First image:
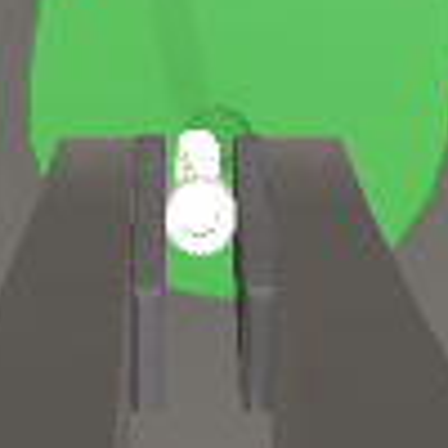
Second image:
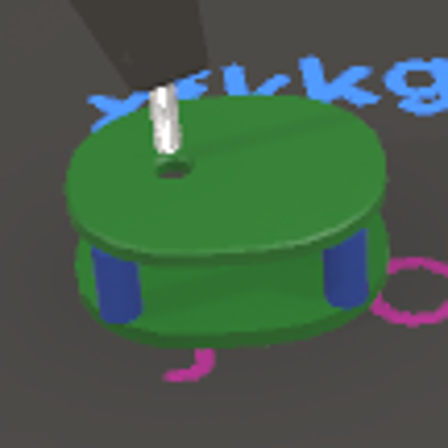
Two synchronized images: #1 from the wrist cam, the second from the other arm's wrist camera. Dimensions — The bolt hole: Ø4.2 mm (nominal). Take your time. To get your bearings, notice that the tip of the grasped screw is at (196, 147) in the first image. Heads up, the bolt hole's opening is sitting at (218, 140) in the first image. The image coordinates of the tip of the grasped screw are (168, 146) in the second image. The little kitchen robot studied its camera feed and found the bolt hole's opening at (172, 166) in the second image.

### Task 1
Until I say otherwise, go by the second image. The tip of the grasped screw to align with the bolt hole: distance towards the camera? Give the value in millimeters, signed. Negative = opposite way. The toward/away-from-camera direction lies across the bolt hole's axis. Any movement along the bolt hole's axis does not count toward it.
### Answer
1.6
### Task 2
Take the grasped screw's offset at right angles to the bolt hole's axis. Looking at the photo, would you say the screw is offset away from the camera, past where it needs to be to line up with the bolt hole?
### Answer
Yes
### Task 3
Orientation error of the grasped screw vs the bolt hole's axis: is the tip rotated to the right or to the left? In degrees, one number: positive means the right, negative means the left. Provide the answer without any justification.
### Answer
0
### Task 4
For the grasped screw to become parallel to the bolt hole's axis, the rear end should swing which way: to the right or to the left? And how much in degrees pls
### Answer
0°
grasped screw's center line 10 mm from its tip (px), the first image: (198, 183)
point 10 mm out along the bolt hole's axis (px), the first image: (221, 175)
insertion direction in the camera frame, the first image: [0.00, -0.07, 1.00]
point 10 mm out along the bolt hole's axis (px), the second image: (164, 90)
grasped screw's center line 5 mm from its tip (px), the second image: (164, 109)
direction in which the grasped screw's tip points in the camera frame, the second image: [0.06, 0.79, 0.61]
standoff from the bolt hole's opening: 1.6 mm
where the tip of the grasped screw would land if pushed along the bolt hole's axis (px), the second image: (169, 158)
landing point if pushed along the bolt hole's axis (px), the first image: (196, 142)
